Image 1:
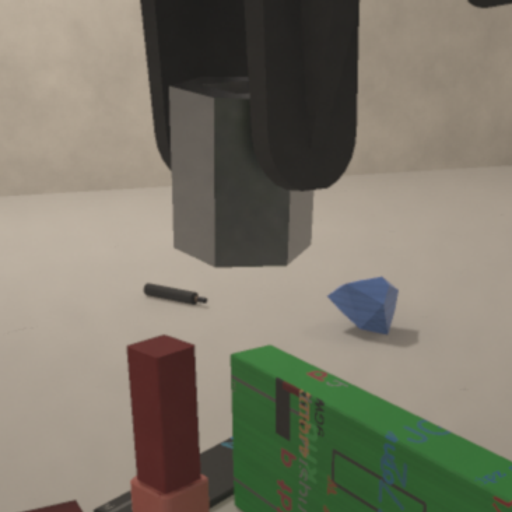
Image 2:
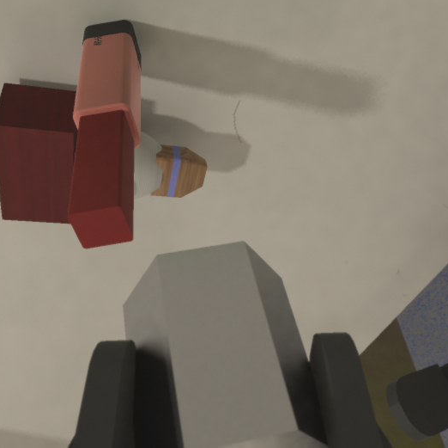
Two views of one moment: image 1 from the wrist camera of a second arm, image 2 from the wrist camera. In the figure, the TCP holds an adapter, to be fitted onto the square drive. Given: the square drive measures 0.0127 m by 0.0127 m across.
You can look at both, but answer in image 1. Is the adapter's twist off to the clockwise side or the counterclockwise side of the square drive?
clockwise
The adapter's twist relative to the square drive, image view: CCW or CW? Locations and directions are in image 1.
CW
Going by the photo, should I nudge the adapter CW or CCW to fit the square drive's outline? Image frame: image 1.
Nudge it 7° CCW.
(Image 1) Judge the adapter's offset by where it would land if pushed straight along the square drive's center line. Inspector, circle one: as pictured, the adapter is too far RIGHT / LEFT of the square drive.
Right
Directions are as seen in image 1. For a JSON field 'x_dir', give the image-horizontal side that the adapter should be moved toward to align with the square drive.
left
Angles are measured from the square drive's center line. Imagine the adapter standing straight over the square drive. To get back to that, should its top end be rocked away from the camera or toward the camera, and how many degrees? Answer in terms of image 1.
Away from the camera, 5 degrees.
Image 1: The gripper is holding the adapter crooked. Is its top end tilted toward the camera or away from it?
toward
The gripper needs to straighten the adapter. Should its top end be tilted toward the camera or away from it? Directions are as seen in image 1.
away
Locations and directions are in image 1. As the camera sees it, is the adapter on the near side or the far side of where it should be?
the near side
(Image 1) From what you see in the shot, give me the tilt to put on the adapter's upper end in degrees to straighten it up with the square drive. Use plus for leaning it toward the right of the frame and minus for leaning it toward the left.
-2°
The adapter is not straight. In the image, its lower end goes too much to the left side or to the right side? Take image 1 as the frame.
left
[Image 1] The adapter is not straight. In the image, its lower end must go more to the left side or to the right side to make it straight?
right
